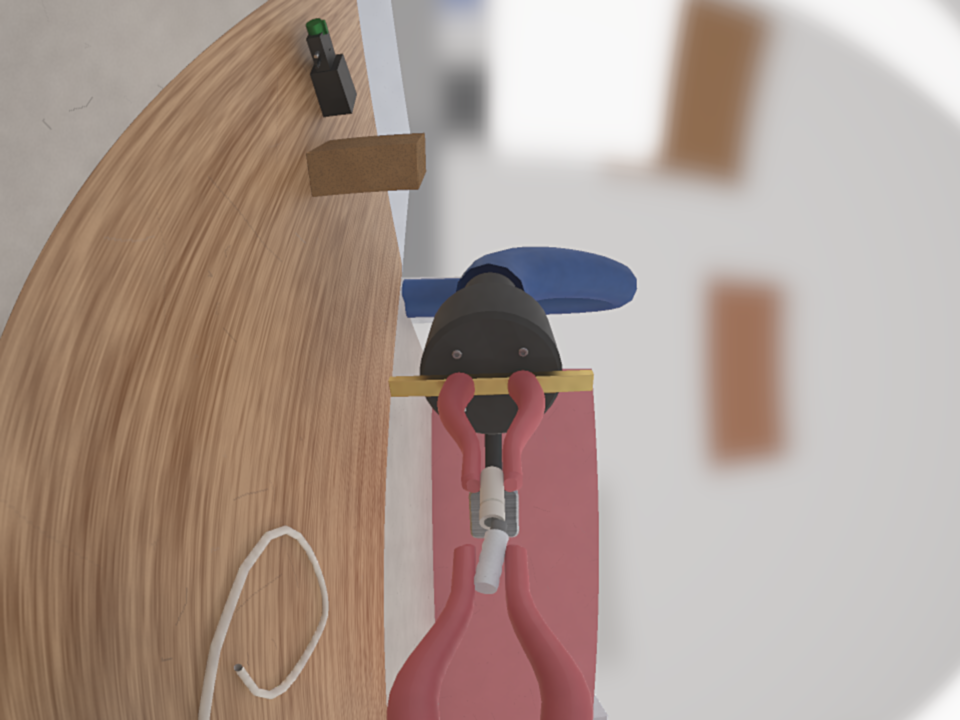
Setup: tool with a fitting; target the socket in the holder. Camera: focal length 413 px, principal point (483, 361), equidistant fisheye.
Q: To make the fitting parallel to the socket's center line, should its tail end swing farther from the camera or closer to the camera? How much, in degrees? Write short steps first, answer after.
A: Leading end at (499, 524)
20 mm back along its center line: (488, 570)
If it were straight, that would be at (500, 571)
The difference has a component of 0.5 px farther from the camera
At about 1.59 px/mm, that's 0.5 / 1.59 = 0.3 mm
Its tail end leans asin(0.3 / 20) = 1° that way, so its leading end points closer to the camera
Answer: 1 degree closer

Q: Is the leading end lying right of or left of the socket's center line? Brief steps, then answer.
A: Leading end at (499, 524), socket at (492, 522)
Gap along the axis ≈ 0.7 mm
Pushed straight in, it lands at (499, 522)
Its miss has a component of 7.2 px right
Scale that way ≈ 2.84 px/mm
Offset = 7.2 / 2.84 = 2.5 mm
Answer: Right

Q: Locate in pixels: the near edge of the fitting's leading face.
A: (499, 519)

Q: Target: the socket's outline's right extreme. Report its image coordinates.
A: (500, 522)

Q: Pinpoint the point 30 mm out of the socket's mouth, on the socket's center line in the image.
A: (492, 595)

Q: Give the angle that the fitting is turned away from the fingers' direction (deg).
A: 11

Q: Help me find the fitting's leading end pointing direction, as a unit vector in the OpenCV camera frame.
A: [0.20, -0.49, 0.85]
